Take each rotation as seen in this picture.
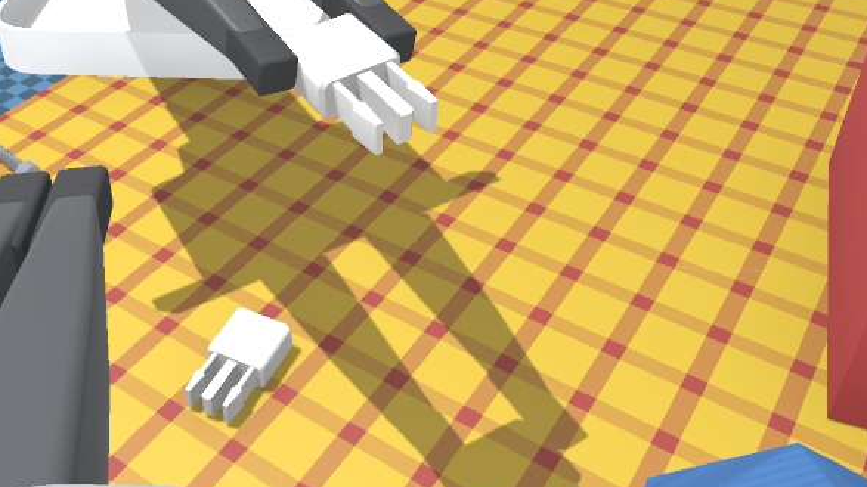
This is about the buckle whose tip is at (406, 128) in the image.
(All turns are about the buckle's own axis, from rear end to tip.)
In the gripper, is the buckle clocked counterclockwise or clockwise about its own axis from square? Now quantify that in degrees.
Counterclockwise, 7.5 degrees
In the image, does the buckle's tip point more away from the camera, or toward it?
Toward
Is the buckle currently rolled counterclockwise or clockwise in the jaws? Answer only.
Counterclockwise
